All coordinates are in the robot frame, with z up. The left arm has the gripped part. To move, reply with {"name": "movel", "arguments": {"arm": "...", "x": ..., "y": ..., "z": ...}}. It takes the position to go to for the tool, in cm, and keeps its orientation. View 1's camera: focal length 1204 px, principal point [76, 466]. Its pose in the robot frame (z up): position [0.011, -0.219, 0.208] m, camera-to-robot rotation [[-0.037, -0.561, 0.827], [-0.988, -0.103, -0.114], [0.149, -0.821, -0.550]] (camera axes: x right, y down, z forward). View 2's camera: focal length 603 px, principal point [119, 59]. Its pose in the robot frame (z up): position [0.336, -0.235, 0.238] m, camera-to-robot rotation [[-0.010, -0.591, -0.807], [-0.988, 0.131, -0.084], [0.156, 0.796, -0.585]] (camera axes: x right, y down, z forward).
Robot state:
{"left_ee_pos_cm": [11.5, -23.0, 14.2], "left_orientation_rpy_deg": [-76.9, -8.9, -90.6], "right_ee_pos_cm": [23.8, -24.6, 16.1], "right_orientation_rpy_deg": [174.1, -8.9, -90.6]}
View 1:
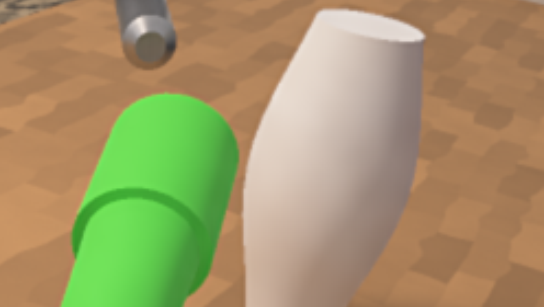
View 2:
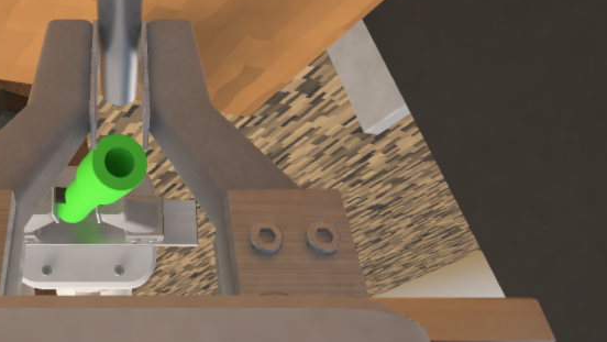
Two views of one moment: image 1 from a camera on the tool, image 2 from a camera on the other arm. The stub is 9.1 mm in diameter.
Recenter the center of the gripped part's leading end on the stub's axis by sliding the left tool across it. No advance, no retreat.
{"name": "movel", "arguments": {"arm": "left", "x": 11.5, "y": -23.0, "z": 14.2}}
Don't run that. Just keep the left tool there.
{"name": "movel", "arguments": {"arm": "left", "x": 11.5, "y": -23.0, "z": 14.2}}
